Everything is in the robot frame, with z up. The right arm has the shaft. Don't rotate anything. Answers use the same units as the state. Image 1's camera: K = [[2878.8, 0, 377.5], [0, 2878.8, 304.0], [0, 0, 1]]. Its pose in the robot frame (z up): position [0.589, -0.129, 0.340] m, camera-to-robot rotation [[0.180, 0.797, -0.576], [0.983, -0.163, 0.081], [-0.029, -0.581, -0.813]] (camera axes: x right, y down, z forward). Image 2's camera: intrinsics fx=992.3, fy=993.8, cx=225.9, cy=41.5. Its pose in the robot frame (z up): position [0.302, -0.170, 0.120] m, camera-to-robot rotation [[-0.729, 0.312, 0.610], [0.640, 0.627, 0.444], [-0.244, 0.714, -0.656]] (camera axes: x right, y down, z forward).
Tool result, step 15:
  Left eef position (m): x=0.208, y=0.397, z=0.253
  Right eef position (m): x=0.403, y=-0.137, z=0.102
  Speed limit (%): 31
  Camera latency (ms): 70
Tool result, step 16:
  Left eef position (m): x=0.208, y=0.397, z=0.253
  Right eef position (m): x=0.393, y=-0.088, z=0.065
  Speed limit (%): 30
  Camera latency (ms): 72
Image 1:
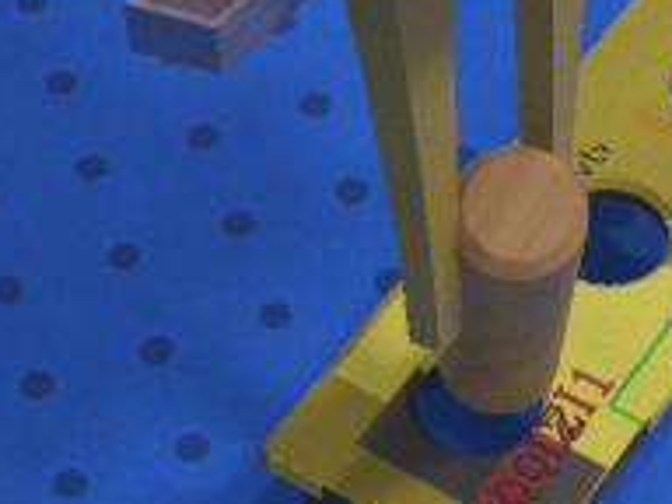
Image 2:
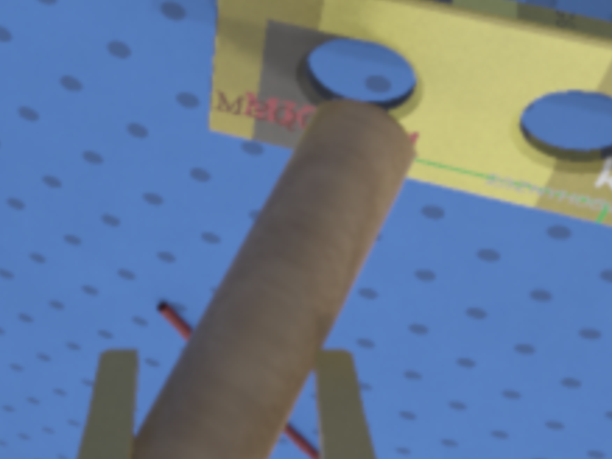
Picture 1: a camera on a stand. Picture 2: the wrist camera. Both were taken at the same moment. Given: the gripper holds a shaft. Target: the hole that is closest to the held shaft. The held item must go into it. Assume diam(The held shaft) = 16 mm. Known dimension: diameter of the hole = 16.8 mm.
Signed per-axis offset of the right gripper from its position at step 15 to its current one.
x=-0.010, y=0.049, z=-0.037
